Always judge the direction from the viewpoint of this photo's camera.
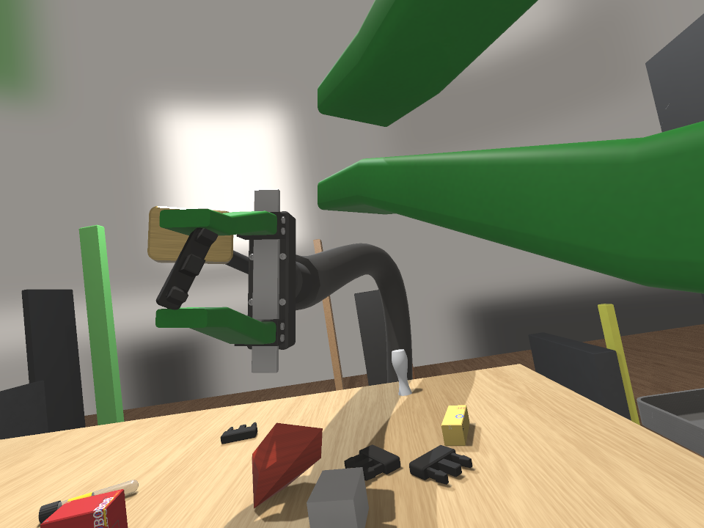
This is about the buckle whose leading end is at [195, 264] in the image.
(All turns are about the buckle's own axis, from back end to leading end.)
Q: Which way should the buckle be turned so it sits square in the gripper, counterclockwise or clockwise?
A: counterclockwise

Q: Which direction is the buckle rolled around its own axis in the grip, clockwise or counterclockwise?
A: clockwise
